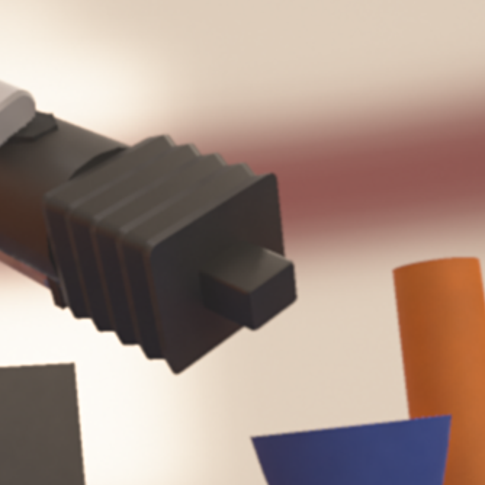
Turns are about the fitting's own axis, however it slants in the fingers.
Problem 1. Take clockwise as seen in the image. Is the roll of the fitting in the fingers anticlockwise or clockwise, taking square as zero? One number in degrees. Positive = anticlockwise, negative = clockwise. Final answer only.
-12
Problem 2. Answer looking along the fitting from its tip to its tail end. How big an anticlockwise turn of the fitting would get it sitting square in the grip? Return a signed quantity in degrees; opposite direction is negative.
12
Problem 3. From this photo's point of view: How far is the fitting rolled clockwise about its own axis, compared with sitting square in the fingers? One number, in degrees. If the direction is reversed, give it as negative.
12
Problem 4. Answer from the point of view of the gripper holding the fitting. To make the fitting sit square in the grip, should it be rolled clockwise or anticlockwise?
clockwise
